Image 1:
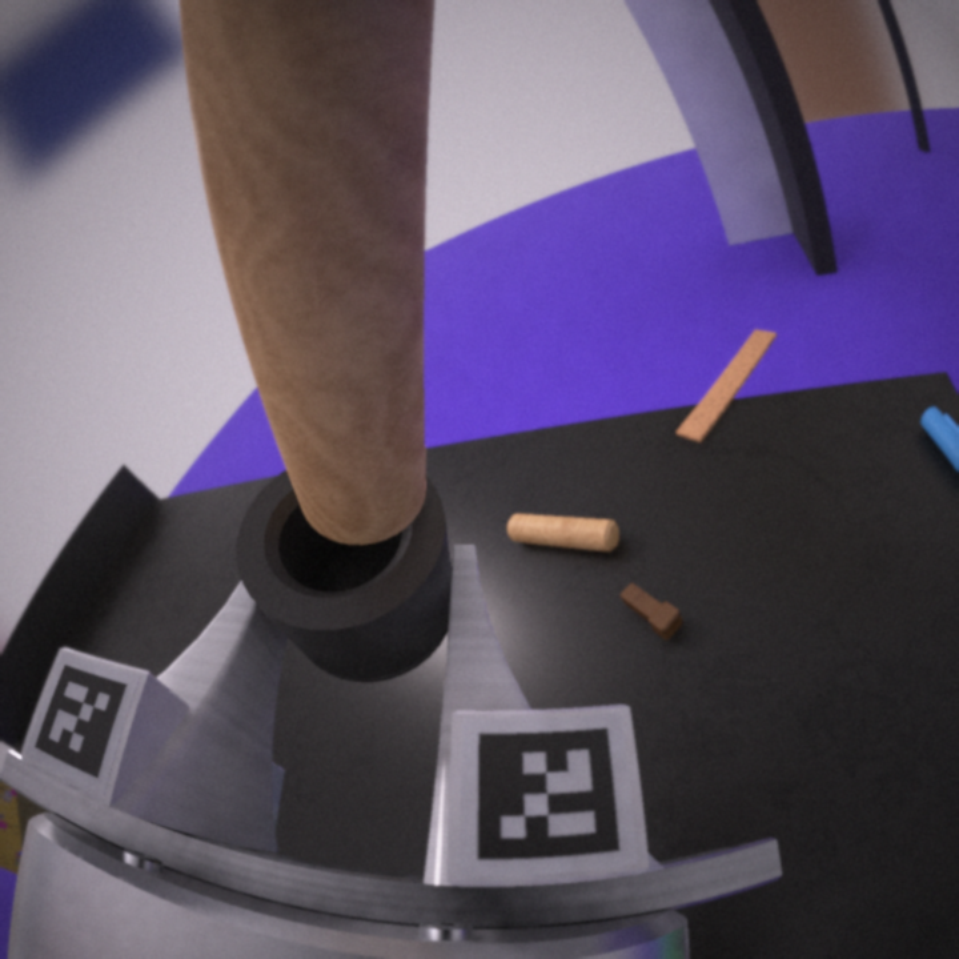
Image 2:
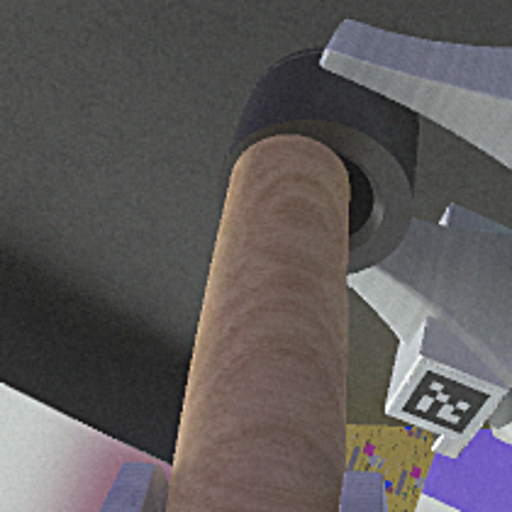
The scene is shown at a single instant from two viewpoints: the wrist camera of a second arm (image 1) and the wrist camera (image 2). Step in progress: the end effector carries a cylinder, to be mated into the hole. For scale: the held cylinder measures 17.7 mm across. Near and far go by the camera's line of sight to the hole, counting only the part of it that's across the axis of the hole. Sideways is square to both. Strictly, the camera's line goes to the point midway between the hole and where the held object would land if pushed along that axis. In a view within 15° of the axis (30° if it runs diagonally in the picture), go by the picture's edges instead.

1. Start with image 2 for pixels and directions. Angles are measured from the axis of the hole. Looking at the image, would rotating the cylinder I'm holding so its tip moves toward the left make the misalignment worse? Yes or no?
Yes
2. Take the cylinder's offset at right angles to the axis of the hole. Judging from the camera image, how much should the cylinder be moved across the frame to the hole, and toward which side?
4.3 mm toward the right
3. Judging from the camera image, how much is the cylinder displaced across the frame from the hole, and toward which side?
4.3 mm toward the left
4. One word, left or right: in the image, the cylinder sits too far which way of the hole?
left
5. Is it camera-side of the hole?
Yes.
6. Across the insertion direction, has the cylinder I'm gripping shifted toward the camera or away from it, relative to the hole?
It has shifted toward the camera.
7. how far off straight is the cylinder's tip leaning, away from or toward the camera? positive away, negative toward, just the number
+5°
